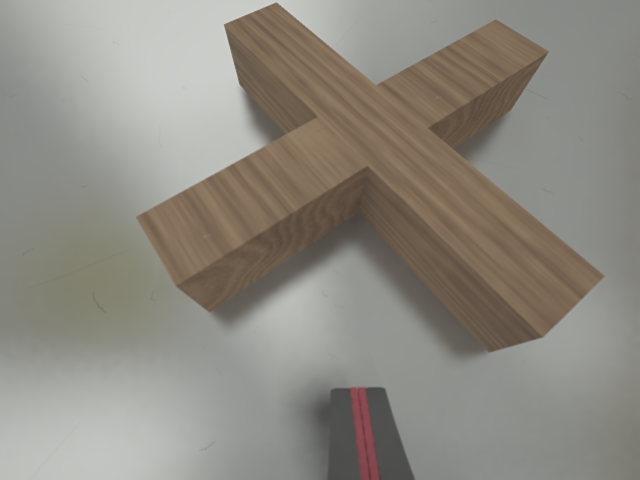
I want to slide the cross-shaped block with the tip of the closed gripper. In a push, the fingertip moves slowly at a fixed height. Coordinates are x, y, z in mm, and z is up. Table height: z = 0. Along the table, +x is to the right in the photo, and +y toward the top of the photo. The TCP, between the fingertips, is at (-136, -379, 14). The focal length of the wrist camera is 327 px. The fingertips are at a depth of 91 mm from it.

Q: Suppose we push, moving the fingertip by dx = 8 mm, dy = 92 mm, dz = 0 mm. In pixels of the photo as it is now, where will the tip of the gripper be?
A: (365, 140)

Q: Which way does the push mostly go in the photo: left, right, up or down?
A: up

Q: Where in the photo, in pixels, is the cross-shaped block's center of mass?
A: (366, 151)

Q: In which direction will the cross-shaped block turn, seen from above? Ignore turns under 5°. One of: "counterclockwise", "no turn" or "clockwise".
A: no turn

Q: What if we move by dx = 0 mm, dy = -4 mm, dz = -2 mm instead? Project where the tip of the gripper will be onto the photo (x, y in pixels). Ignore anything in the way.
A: (357, 408)

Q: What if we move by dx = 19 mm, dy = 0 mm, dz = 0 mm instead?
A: (425, 393)

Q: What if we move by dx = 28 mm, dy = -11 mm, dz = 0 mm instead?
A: (465, 440)
